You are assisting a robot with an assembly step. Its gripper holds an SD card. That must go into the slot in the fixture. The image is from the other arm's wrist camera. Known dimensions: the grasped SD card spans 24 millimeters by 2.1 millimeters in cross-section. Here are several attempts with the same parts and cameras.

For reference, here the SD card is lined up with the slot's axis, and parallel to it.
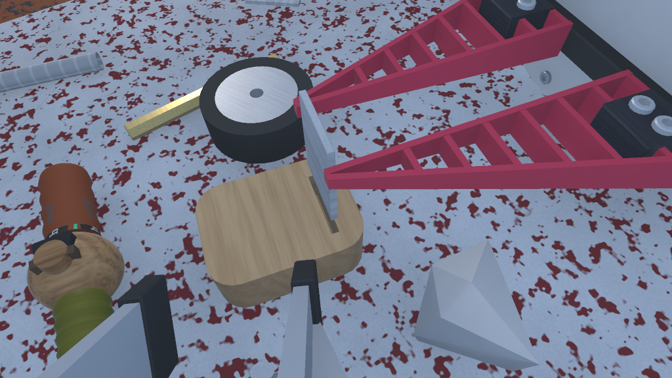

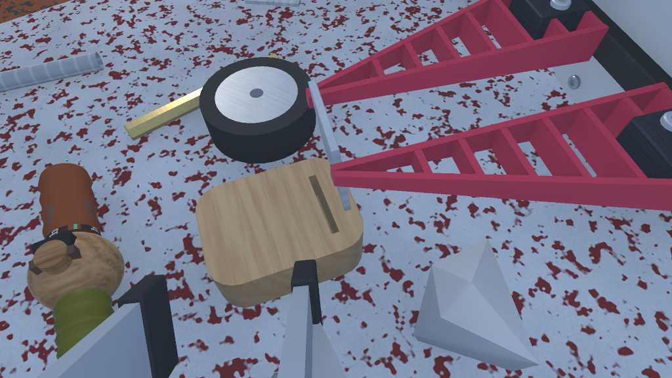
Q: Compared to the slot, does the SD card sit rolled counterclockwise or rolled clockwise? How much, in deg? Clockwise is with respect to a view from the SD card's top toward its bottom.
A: 5.0° clockwise
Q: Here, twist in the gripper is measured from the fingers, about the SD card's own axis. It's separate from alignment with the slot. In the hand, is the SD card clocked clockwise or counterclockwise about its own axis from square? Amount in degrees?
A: 0.0°
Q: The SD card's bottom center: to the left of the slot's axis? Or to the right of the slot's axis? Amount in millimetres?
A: 5 mm right
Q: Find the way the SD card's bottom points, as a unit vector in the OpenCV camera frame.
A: [0.12, 0.49, 0.86]
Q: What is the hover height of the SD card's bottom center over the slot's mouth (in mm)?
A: 12

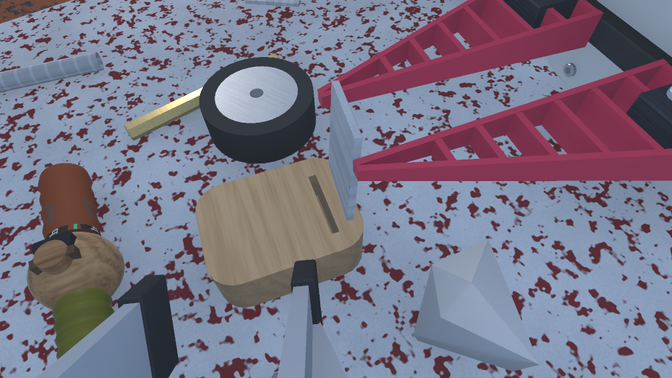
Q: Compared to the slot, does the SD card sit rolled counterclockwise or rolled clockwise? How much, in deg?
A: 6.6° clockwise
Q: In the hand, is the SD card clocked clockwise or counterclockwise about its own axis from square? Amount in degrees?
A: 6.9° clockwise
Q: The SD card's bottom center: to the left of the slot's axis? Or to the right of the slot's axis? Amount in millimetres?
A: 6 mm right
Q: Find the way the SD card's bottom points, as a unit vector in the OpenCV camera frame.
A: [-0.04, 0.67, 0.74]
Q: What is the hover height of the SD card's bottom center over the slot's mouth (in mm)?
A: 12

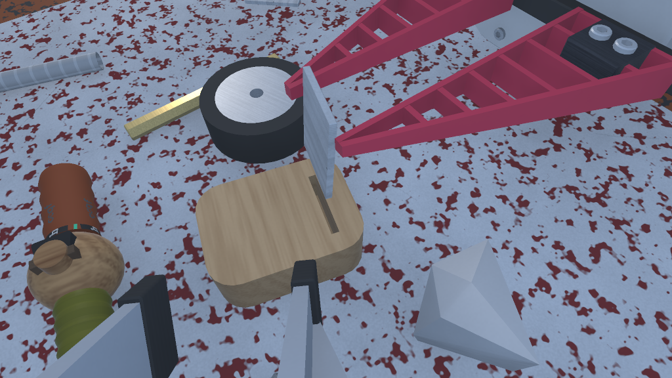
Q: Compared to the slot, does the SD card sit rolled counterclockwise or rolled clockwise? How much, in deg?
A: 1.2° clockwise
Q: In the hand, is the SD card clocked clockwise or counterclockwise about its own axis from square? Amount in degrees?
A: 14.2° clockwise
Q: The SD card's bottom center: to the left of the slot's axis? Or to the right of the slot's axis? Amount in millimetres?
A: 1 mm left
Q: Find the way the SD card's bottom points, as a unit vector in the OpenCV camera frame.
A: [-0.05, 0.60, 0.80]
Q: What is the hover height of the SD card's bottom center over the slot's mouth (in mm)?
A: 10

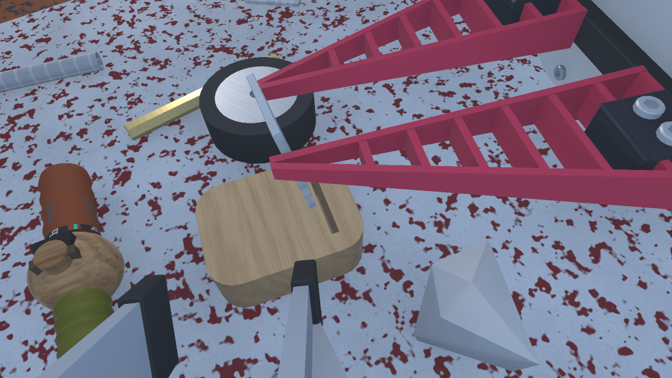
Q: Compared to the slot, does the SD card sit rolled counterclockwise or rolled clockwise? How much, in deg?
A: 2.4° counterclockwise
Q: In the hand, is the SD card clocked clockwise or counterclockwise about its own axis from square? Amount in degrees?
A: 10.0° counterclockwise
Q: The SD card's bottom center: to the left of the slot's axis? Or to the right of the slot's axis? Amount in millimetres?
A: 6 mm left
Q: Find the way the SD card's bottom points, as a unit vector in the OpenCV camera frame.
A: [0.22, 0.55, 0.80]
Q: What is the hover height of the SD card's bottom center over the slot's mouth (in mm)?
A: 17
